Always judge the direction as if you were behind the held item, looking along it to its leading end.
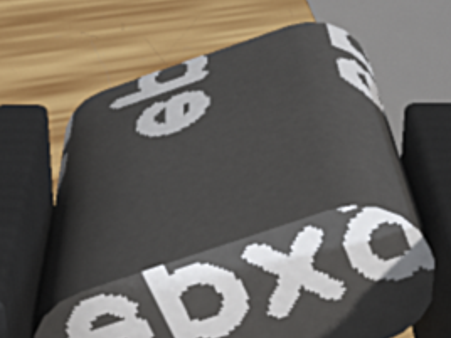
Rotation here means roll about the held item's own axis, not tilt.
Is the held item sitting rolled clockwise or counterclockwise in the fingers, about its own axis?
counterclockwise

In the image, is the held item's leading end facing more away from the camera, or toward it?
away
